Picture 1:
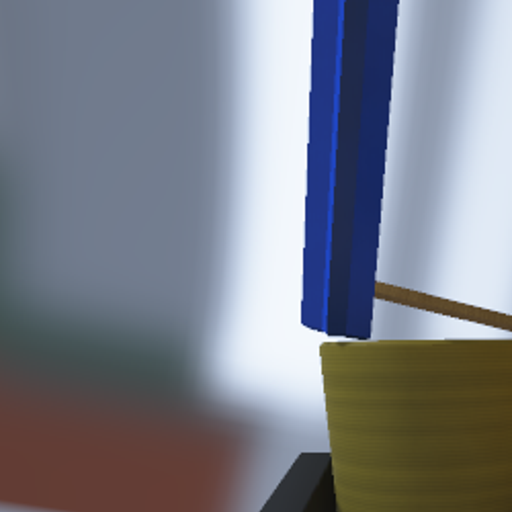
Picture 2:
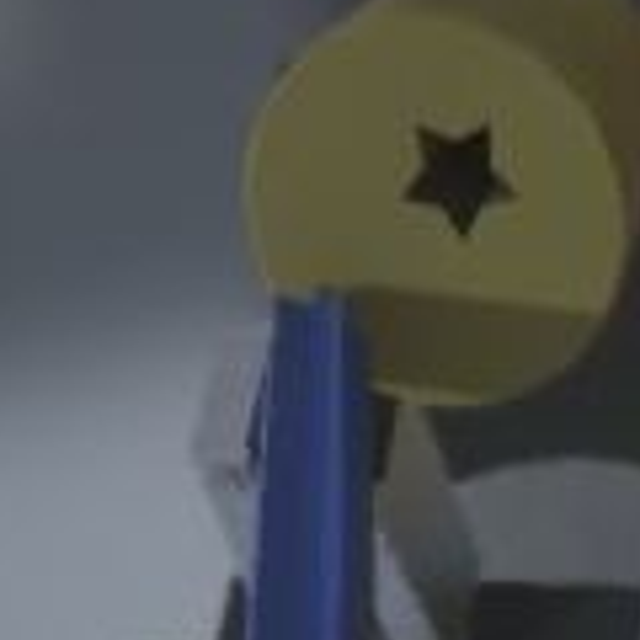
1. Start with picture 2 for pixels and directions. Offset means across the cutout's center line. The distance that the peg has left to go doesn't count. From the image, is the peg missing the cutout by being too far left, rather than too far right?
Yes

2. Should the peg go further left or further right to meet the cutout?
right

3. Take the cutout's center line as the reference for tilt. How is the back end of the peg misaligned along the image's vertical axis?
Tilted down

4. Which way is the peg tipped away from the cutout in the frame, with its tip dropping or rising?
rising

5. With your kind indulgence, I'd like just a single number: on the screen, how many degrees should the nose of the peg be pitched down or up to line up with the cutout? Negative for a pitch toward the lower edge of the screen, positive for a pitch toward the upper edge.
-8°

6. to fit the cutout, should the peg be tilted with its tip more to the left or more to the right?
right

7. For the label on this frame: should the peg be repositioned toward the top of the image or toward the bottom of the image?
Top

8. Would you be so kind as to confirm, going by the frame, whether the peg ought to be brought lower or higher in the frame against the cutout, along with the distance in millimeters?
Higher, 14.0 mm
